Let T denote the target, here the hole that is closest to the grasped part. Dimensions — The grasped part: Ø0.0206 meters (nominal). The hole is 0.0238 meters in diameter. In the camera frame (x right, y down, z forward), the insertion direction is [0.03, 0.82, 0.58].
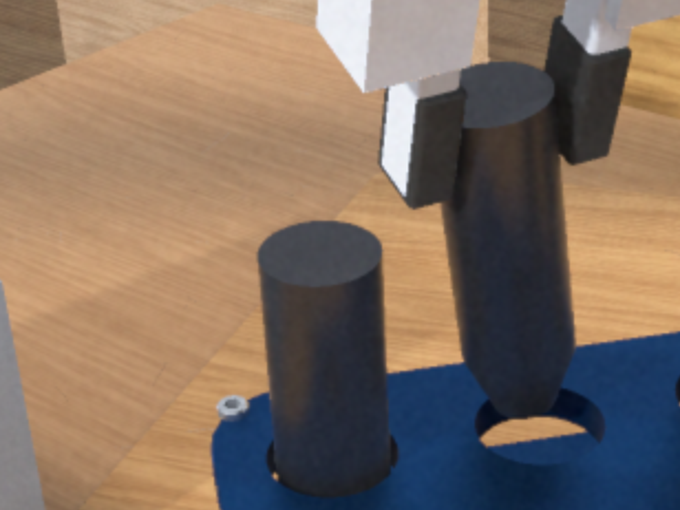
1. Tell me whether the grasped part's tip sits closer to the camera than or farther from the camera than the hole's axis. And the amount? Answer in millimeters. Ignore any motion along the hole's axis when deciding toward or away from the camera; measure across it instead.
4.5 mm farther
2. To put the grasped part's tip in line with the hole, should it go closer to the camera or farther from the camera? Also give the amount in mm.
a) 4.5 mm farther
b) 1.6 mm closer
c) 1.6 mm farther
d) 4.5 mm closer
d
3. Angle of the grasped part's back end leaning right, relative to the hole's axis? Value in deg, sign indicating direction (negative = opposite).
-6
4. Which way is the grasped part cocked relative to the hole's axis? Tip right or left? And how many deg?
6° right
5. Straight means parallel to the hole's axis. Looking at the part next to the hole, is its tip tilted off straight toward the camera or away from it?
Its tip is tilted off away from the camera.
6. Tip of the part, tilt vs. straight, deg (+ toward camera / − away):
-4°
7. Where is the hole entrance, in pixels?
(539,423)
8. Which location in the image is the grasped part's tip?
(524,398)
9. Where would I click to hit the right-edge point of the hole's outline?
(605,425)
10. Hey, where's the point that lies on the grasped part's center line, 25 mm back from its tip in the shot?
(512,290)
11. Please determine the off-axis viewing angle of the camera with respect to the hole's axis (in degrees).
52
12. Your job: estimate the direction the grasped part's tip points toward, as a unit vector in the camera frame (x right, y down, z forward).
[0.14, 0.77, 0.62]
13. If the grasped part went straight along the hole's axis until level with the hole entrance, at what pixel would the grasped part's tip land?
(524,408)
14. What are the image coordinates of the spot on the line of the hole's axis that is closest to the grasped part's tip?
(540,413)
